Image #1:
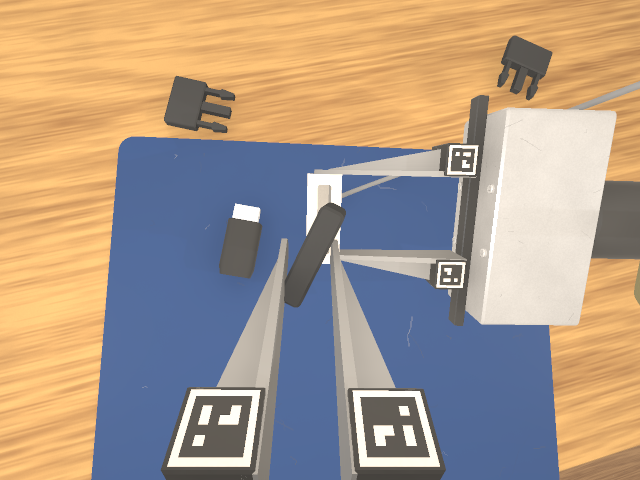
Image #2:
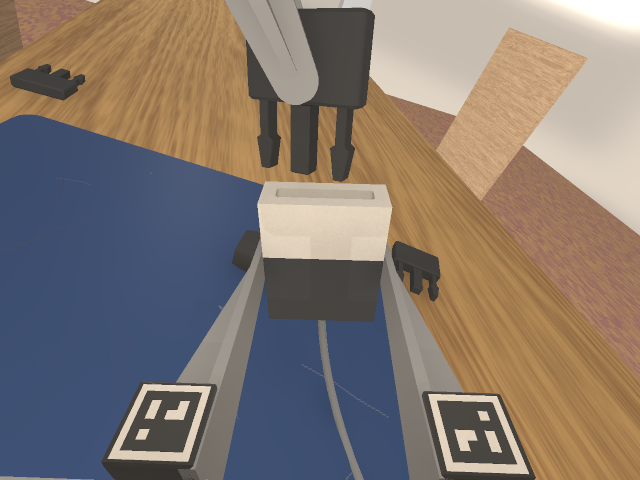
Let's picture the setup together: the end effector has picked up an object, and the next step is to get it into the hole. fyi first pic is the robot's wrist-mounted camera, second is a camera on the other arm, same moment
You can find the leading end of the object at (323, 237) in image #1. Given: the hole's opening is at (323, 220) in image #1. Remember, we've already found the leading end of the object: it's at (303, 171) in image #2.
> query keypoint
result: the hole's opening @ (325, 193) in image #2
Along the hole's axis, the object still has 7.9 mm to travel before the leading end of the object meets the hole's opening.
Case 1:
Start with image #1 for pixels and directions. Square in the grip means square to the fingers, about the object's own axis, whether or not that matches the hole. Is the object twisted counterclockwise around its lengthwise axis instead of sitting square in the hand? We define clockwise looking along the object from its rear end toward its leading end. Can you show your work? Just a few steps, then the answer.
Across its leading end, its midline runs from (317, 235) to (328, 240)
Square in the fingers, that would run from (316, 237) to (329, 238)
So it's rolled about 25° clockwise
Answer: no

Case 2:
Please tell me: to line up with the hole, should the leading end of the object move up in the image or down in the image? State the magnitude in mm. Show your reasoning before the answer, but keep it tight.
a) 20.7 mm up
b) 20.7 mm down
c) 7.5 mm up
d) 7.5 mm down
Leading end at (323, 237), hole at (323, 220)
Gap along the axis ≈ 7.9 mm
Pushed straight in, it lands at (322, 234)
Its miss has a component of 14.8 px down in the image
Scale that way ≈ 1.98 px/mm
Offset = 14.8 / 1.98 = 7.5 mm
Answer: c

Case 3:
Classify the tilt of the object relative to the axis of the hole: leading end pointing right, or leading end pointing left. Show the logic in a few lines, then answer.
Leading end at (323, 237)
30 mm back along its center line: (315, 250)
If it were straight, that would be at (325, 252)
The difference has a component of 10.4 px left
At about 2.55 px/mm, that's 10.4 / 2.55 = 4.1 mm
Its rear end leans asin(4.1 / 30) = 8° that way, so its leading end points right
Answer: right

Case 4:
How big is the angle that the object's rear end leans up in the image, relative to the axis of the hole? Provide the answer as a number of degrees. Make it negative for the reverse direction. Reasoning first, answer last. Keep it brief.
Leading end at (323, 237)
30 mm back along its center line: (315, 250)
If it were straight, that would be at (325, 252)
The difference has a component of 1.9 px up in the image
At about 2.49 px/mm, that's 1.9 / 2.49 = 0.8 mm
Its rear end leans asin(0.8 / 30) = 2° that way, so its leading end points down in the image
Answer: 2

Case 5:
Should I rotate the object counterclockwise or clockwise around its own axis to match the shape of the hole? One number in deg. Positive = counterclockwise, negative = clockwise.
25

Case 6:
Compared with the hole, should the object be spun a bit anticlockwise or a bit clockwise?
anticlockwise
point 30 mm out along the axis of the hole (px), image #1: (326, 229)
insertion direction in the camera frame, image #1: [-0.03, -0.19, 0.98]
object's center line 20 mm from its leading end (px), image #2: (304, 109)
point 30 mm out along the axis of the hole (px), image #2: (327, 104)
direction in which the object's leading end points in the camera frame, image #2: [-0.04, 0.88, 0.46]
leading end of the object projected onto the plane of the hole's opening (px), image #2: (303, 192)

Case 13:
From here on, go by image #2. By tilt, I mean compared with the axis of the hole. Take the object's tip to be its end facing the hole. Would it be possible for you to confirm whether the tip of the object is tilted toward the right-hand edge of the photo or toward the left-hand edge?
It is tilted toward the left-hand edge.

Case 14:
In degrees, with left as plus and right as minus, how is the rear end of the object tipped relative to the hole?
-2°
